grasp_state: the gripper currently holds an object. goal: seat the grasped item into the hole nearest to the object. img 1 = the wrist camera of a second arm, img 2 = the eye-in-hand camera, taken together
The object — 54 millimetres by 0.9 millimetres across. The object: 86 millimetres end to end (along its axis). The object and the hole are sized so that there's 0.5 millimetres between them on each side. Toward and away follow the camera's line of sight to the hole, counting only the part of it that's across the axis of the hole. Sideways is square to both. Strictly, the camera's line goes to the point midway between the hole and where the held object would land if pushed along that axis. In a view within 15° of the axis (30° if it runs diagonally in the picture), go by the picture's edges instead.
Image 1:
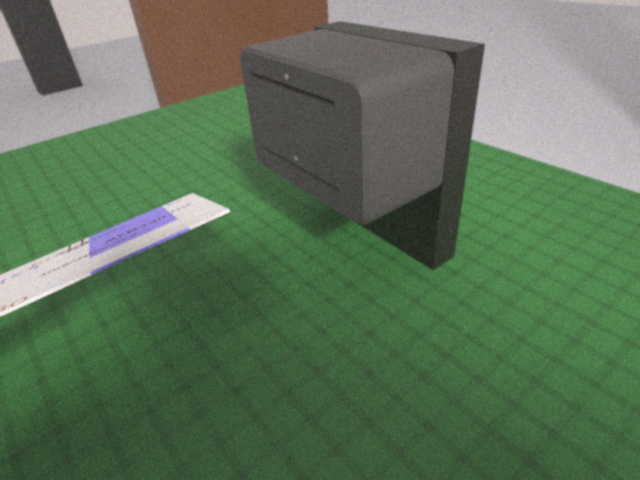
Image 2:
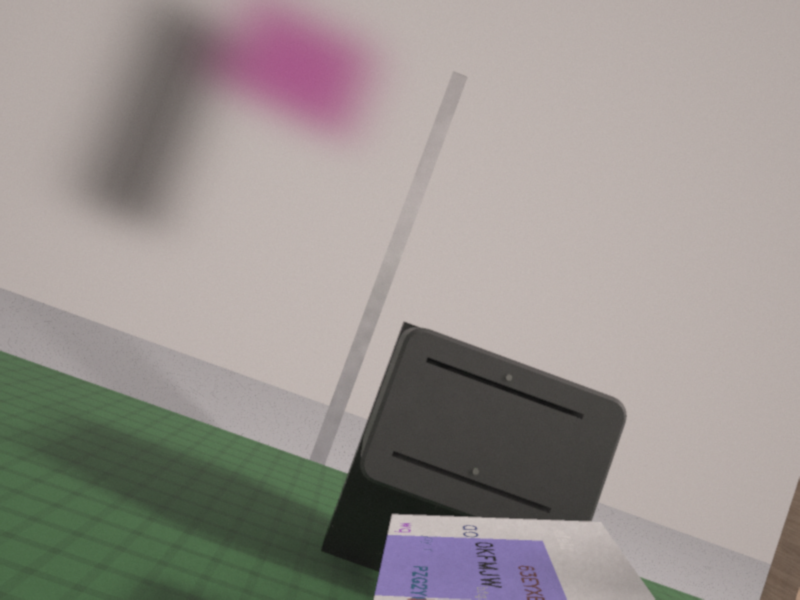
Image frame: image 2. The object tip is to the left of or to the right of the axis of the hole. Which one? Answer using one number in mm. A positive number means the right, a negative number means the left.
0.3
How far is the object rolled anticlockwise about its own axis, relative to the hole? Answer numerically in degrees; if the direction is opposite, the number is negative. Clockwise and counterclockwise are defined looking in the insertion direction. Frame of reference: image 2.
19
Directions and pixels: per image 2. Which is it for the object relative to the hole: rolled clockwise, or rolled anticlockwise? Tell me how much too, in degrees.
19 degrees anticlockwise
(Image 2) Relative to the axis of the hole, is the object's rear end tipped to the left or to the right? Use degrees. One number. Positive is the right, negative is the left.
-7
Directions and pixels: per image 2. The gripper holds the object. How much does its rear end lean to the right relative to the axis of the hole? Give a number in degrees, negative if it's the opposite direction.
-7
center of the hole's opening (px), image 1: [296, 166]
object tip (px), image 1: [208, 200]
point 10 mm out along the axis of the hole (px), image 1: [276, 175]
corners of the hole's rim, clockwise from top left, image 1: [262, 145], [338, 188], [338, 192], [263, 149]
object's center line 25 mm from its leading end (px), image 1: [143, 229]
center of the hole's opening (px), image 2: [471, 482]
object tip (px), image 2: [495, 519]
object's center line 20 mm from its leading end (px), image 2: [503, 552]
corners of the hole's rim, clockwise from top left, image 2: [394, 451], [550, 507], [548, 513], [392, 456]
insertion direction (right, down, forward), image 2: [-0.04, 0.04, 1.00]
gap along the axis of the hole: 39.6 mm
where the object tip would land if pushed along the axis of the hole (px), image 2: [472, 481]
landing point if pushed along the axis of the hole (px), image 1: [296, 166]
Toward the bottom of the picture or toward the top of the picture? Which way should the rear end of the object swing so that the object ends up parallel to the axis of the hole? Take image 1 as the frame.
up
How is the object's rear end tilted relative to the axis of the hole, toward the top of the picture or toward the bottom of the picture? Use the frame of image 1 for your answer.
down
